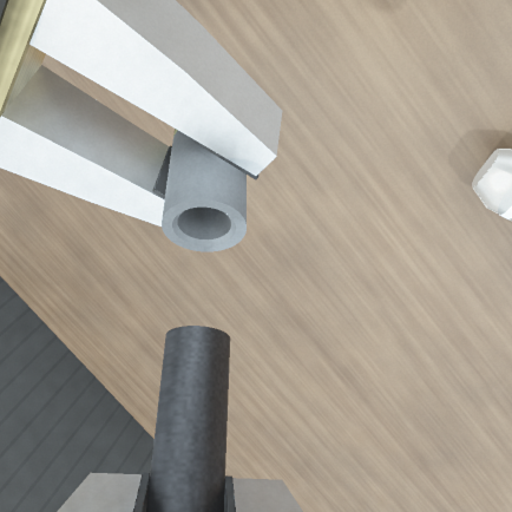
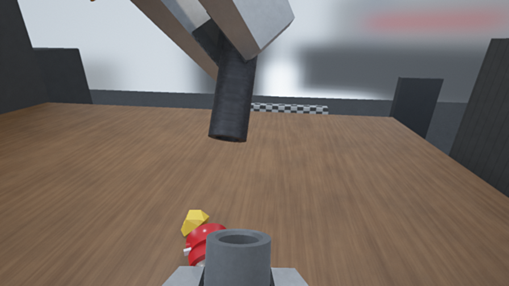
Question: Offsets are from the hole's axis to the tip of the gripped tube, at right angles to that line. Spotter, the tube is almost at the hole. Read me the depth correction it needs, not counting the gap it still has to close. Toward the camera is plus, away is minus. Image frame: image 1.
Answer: -5.0 mm

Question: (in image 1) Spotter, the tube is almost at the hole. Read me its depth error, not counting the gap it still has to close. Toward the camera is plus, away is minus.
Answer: +5.0 mm

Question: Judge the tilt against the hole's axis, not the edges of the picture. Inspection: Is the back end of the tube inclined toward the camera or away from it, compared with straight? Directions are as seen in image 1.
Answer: The back end is inclined 5.7° away from the camera.
